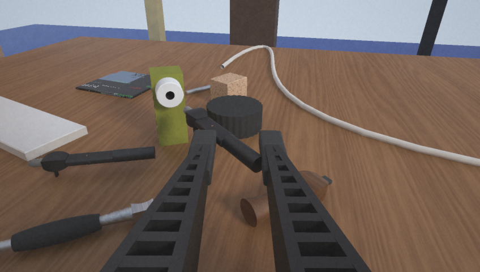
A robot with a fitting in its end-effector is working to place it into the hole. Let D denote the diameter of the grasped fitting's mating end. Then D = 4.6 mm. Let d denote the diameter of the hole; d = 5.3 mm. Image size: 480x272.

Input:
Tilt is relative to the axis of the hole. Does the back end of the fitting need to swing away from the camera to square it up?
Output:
No

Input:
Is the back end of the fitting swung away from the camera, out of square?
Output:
Yes

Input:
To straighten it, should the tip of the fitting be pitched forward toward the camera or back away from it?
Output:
The tip should be pitched back away from the camera.

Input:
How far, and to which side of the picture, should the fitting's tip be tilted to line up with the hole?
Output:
17° to the right

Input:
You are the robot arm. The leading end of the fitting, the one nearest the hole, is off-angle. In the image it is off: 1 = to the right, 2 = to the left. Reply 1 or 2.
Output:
2

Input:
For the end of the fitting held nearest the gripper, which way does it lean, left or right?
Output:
right

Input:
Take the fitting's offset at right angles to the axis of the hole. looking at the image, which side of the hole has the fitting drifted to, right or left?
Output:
right

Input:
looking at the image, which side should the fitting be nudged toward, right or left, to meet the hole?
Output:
left

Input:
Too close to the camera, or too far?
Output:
Too far.

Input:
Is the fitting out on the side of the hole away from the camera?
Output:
Yes
